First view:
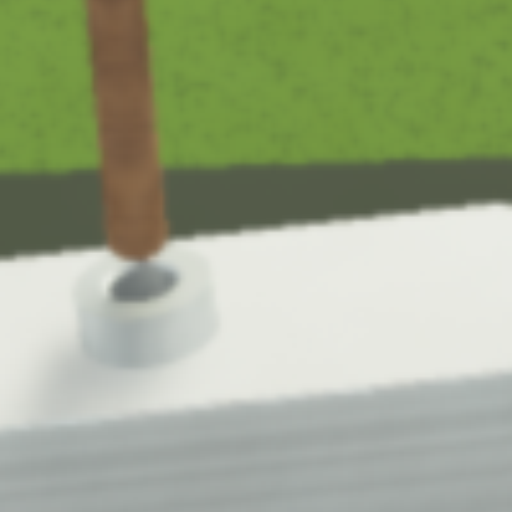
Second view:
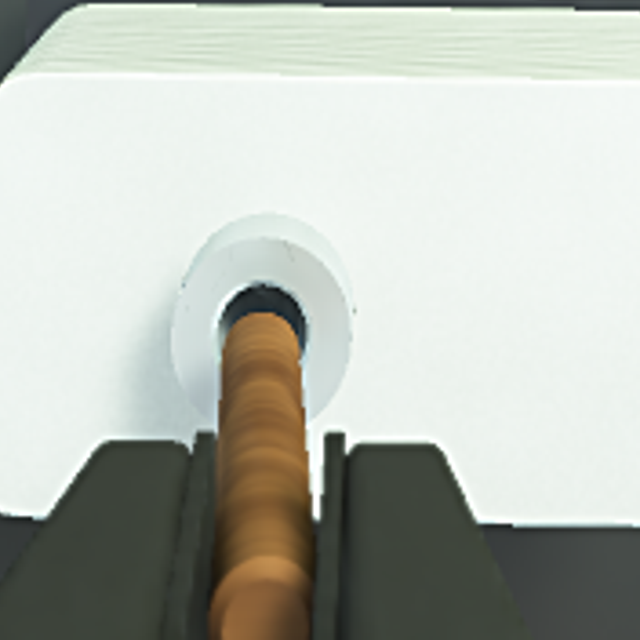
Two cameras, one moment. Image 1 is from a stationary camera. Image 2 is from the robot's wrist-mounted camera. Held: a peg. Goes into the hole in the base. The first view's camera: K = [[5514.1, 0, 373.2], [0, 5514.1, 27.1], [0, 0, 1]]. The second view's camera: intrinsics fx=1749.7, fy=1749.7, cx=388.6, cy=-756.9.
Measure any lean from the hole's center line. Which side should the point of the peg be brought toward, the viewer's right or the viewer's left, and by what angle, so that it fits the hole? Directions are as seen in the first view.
The viewer's right, 4.8°

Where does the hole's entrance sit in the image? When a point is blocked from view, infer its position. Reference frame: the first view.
x=141, y=281

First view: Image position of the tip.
x=138, y=252

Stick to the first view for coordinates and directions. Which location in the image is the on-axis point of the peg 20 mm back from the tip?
x=124, y=100

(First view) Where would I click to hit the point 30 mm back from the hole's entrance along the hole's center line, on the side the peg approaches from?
x=101, y=63

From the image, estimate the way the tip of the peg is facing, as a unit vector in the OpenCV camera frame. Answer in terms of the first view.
[0.06, 0.91, 0.41]

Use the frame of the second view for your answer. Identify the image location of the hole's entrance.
x=261, y=336

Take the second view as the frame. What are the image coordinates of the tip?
x=260, y=353

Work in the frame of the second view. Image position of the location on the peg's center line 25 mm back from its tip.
x=262, y=457

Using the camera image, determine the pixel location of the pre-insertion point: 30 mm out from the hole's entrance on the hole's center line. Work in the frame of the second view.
x=233, y=489

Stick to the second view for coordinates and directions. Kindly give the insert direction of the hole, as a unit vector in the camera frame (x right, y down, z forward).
[0.00, 0.22, 0.98]

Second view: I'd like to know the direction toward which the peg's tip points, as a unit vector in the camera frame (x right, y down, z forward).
[-0.08, 0.29, 0.96]

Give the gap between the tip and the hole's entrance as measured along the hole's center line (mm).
4.1

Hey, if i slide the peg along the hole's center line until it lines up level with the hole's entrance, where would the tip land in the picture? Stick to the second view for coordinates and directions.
x=263, y=335

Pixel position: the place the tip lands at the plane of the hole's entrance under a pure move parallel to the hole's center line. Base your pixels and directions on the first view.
x=143, y=280

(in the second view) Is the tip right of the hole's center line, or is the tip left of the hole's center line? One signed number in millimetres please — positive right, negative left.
+0.2
